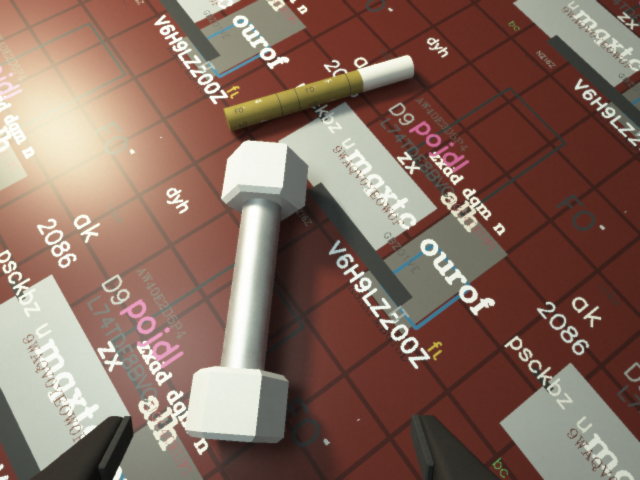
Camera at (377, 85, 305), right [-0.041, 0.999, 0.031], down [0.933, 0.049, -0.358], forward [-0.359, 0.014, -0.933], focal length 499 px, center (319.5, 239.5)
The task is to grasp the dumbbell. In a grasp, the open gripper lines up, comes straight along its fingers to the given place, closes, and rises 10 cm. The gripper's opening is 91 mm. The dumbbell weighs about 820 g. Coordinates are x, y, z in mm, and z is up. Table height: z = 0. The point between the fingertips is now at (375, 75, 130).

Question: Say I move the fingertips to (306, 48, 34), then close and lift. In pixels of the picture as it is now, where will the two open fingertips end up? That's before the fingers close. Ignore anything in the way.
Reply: (161, 291) and (325, 291)

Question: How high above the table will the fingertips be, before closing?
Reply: 34 mm

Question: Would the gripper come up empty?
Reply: Yes.
